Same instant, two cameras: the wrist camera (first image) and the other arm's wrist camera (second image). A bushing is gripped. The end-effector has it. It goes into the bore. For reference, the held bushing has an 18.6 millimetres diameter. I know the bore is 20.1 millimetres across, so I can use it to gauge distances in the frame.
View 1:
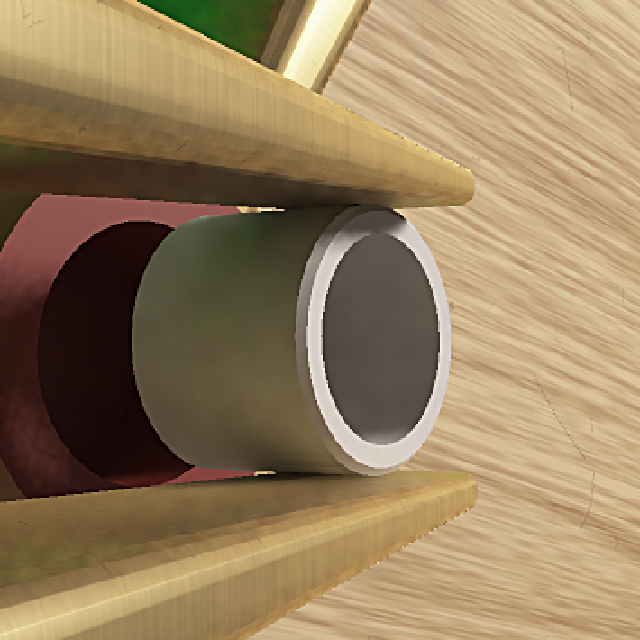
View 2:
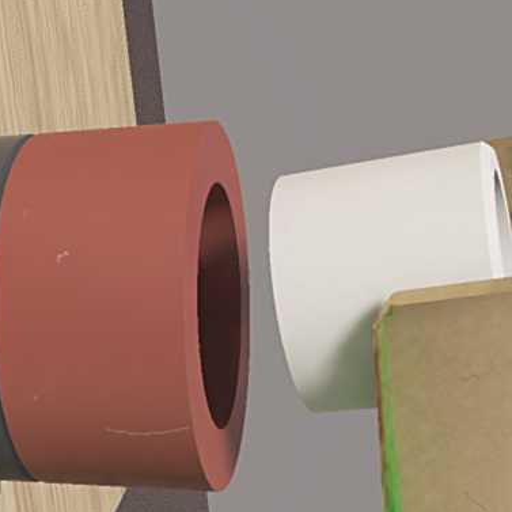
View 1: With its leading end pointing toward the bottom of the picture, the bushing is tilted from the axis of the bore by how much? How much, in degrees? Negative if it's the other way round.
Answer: 1

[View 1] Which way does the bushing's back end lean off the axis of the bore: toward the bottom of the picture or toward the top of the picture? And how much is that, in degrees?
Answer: Up, 1 deg

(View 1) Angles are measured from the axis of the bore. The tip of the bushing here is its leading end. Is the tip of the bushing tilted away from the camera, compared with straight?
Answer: No

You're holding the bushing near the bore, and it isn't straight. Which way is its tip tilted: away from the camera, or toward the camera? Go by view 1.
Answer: toward

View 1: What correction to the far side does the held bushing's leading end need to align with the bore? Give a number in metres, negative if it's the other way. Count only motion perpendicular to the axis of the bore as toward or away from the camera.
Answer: -0.002

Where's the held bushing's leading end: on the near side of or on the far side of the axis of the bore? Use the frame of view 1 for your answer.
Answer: Far side
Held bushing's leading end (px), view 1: (217, 342)
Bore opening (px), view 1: (145, 353)
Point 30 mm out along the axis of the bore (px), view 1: (455, 354)
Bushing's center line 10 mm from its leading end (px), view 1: (328, 340)
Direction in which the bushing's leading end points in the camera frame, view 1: [-0.79, 0.02, 0.61]
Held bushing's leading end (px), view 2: (301, 293)
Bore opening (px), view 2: (221, 305)
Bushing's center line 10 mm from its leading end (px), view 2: (440, 276)
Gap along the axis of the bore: 0.006 m
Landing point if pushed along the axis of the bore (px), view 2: (217, 295)
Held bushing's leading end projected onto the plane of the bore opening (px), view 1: (160, 342)

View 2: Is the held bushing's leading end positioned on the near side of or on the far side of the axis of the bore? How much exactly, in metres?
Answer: Near side, 0.002 m
